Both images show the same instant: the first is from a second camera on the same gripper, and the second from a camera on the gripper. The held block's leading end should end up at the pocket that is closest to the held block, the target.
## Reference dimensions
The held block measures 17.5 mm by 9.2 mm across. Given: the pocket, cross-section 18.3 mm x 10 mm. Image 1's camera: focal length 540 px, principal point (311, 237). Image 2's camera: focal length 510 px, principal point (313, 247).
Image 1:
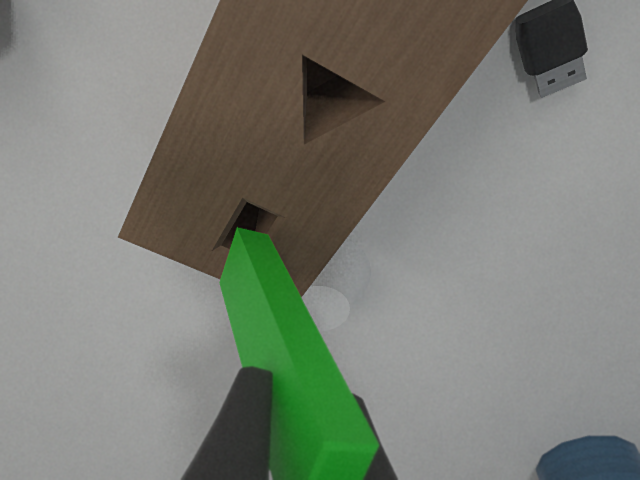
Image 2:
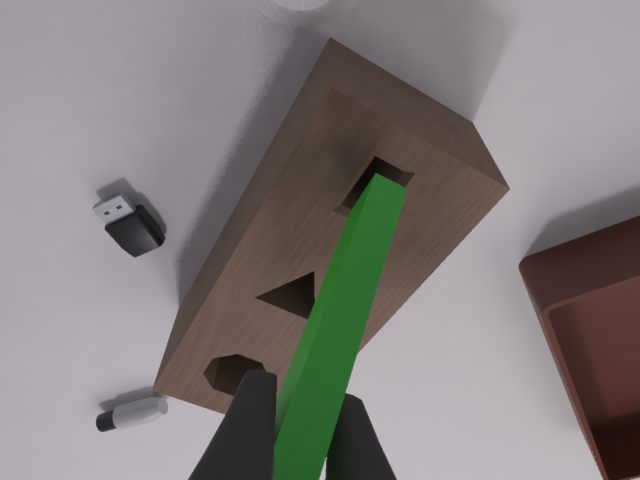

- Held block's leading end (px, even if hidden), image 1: (243, 257)
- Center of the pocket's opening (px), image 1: (248, 235)
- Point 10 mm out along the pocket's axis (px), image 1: (244, 256)
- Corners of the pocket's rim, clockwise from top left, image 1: (245, 205), (277, 220), (250, 262), (220, 249)
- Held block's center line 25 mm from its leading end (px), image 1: (260, 301)
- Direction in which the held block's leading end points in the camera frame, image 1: [-0.28, -0.40, 0.87]
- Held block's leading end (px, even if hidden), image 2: (377, 199)
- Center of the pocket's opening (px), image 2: (372, 192)
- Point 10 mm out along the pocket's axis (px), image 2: (375, 211)
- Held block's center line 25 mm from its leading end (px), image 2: (353, 268)
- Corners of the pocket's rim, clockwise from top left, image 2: (375, 159), (405, 175), (369, 222), (341, 208)
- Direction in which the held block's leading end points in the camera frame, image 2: [0.31, -0.73, 0.61]
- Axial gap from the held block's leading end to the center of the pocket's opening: 7.6 mm
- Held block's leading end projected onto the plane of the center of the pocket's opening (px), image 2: (375, 185)
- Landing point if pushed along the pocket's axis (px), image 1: (246, 241)

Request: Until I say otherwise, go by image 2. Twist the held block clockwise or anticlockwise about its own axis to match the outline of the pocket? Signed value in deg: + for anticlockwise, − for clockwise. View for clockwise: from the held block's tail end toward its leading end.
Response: -7

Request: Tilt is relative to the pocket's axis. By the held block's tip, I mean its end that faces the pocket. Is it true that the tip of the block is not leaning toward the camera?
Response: No

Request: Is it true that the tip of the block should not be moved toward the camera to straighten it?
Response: Yes

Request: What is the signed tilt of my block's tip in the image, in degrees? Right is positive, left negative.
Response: 19°

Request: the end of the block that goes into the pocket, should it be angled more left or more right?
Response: left

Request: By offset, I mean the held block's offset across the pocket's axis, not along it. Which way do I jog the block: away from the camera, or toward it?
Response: away

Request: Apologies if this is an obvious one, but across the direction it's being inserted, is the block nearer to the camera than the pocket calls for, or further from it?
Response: nearer

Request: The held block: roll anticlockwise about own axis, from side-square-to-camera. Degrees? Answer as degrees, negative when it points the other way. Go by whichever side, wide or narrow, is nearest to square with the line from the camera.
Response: -11

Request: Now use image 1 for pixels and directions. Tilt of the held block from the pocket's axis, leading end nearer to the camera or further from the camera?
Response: Further

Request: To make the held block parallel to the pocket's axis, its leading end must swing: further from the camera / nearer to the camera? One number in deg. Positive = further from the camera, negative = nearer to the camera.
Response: -16
